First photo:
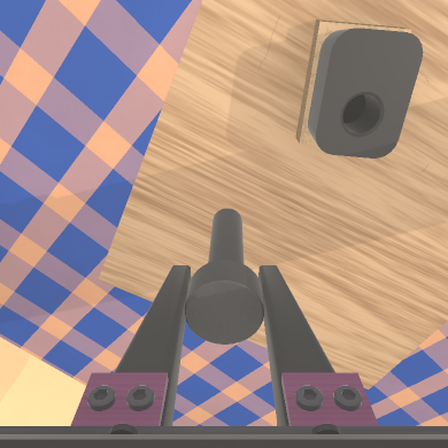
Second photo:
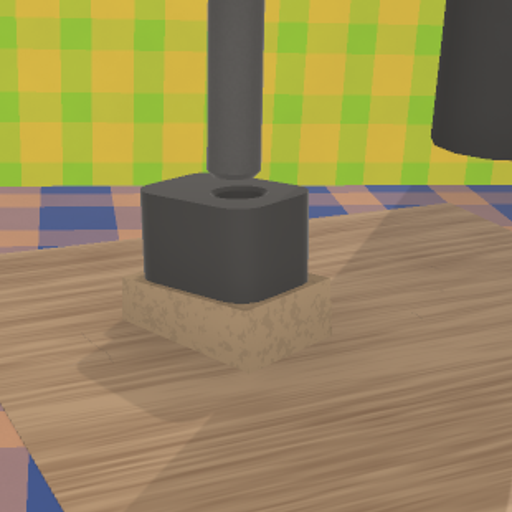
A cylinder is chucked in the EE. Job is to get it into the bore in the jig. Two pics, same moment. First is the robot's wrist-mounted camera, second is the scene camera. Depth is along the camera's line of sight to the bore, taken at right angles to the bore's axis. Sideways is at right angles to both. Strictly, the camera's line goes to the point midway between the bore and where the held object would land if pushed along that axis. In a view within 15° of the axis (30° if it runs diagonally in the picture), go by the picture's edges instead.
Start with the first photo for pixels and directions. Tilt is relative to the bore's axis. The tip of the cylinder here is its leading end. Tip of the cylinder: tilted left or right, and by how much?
Left by 2°

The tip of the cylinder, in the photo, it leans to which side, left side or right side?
left

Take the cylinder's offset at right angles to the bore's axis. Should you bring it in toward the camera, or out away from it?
In toward the camera

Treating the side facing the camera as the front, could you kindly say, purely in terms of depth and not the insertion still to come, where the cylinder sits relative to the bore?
Behind it

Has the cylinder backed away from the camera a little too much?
Yes

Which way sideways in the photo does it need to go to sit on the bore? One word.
right
